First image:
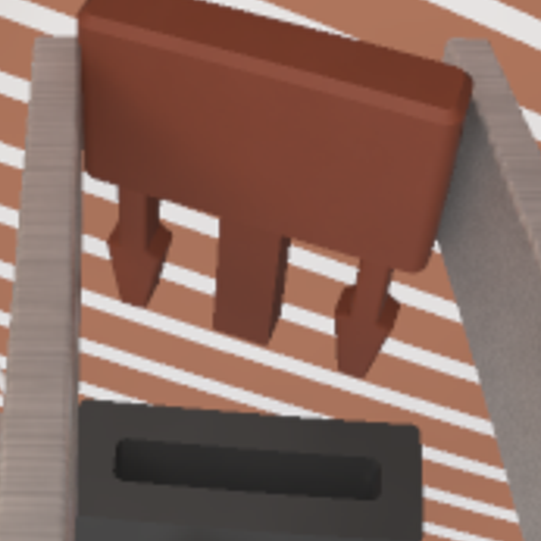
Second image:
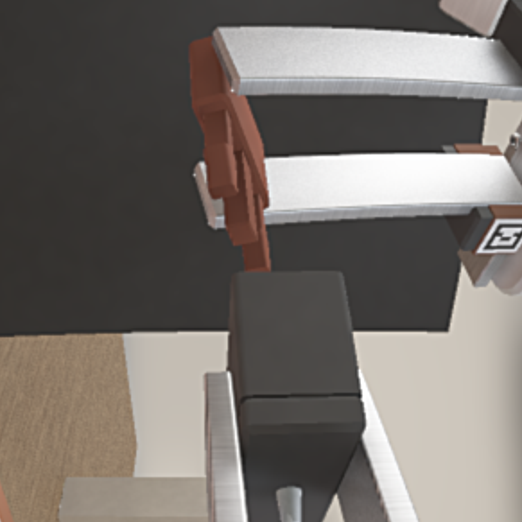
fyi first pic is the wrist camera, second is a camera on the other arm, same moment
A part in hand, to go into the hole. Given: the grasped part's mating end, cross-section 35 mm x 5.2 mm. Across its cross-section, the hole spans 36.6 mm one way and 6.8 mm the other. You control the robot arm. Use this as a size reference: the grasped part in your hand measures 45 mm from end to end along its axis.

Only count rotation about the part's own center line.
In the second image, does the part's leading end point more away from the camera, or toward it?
toward
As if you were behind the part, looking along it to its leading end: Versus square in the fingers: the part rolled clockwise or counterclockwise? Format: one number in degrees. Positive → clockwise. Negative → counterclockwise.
+23.5
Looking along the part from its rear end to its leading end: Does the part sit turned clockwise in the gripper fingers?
yes
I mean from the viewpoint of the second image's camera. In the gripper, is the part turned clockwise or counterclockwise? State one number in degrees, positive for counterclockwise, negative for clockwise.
+23.5
